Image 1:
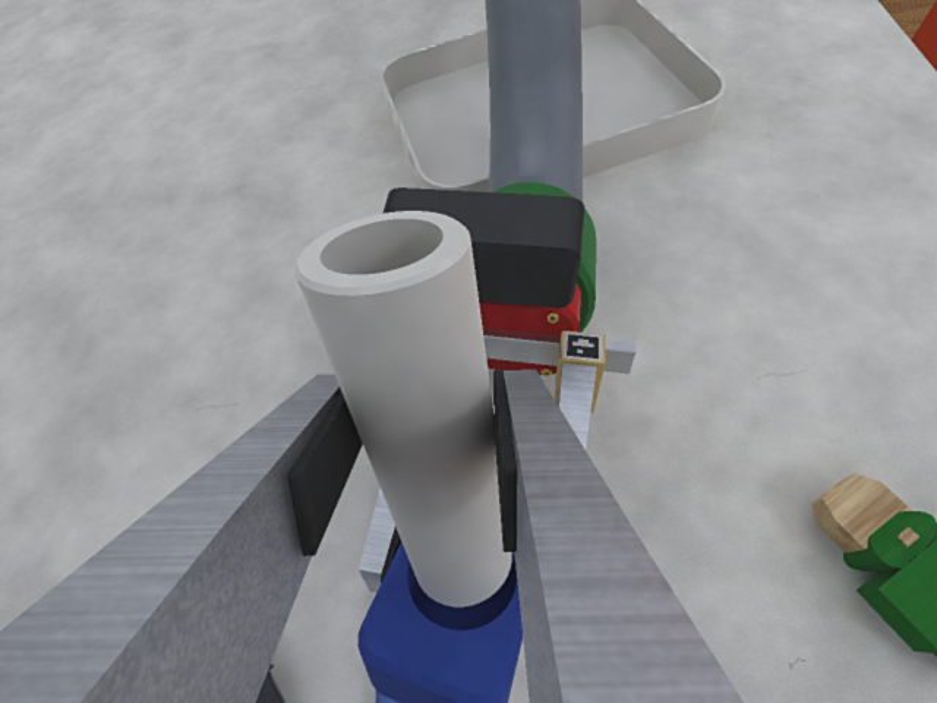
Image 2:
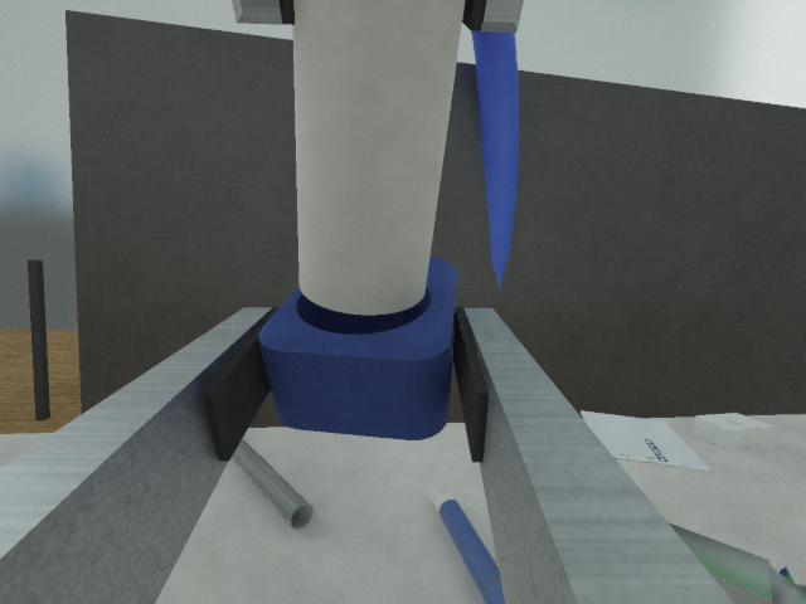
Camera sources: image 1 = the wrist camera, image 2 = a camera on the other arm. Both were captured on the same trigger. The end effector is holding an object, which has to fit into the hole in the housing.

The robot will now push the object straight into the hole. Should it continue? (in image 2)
No. Swing the object's tail end 7° to the left, pivoting on its leading end. Shift the object 2.1 mm away from the viewer. Then push it straight in.
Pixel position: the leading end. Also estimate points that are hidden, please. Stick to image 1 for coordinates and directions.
[462, 555]
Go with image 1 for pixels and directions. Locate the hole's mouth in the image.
[462, 571]
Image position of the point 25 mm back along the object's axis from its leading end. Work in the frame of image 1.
[448, 501]
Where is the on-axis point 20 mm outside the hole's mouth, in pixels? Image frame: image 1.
[461, 531]
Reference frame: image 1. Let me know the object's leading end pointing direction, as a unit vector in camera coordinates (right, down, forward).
[0.12, 0.78, 0.62]
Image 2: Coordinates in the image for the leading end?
[363, 284]
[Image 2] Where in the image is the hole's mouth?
[364, 298]
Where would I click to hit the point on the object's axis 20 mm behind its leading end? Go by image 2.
[368, 191]
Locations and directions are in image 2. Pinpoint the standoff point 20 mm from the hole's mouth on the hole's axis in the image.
[357, 210]
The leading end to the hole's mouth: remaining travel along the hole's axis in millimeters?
4.5 mm
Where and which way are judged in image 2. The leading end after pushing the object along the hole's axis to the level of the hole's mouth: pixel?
[365, 302]
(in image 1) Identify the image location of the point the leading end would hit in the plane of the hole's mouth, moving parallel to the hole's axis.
[462, 563]
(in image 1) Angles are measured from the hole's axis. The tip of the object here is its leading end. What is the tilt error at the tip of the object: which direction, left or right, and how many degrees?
Right, 7°
